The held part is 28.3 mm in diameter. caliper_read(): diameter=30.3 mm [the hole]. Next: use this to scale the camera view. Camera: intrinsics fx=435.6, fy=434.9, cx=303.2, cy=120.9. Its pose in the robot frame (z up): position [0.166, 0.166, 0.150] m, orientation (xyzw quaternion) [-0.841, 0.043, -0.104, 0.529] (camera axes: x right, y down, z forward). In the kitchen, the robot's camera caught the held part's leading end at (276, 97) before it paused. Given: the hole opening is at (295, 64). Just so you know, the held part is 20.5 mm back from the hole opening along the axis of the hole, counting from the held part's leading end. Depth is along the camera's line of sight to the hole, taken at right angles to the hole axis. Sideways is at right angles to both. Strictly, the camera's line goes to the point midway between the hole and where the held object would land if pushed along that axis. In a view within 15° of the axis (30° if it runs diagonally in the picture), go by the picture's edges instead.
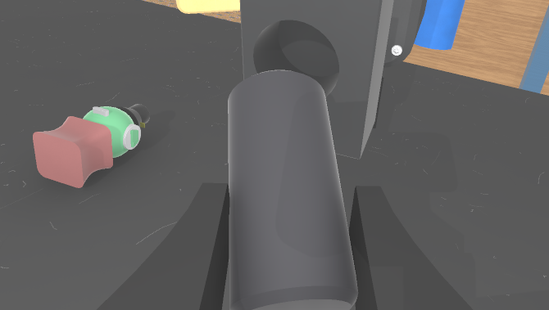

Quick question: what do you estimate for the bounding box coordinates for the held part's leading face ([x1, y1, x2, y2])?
[234, 70, 317, 121]

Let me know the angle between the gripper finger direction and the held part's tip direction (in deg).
19

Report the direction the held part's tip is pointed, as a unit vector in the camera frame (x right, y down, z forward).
[-0.11, -0.82, 0.57]

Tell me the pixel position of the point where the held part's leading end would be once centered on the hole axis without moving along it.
(270, 93)

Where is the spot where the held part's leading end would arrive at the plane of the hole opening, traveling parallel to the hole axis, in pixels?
(300, 68)

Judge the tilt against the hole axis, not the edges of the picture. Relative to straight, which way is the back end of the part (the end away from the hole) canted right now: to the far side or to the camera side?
Far side

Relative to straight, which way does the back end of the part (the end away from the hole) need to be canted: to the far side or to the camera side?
Camera side

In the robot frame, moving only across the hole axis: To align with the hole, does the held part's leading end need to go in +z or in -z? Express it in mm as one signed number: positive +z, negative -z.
1

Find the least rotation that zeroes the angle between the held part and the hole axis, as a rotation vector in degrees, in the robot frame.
[-16, 14, -26]

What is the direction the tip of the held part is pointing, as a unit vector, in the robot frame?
[-0.01, 0.87, 0.48]

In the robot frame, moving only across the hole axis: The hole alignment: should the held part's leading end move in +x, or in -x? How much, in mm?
2 mm -x

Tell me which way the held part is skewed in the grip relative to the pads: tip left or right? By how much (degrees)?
6° left

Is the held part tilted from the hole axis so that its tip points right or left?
Left

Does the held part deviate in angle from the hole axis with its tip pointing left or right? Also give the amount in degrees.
33° left
